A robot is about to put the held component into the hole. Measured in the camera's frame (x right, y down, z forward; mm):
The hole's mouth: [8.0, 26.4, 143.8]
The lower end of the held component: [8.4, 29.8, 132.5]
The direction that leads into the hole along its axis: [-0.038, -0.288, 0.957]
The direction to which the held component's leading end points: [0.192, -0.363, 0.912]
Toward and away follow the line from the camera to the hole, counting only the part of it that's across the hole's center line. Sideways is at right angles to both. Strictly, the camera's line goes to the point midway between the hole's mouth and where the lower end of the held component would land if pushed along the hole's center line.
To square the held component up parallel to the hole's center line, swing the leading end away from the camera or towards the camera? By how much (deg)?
2.4° away

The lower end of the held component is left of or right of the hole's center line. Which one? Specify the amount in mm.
0 mm

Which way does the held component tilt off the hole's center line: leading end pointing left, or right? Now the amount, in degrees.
13.9° right
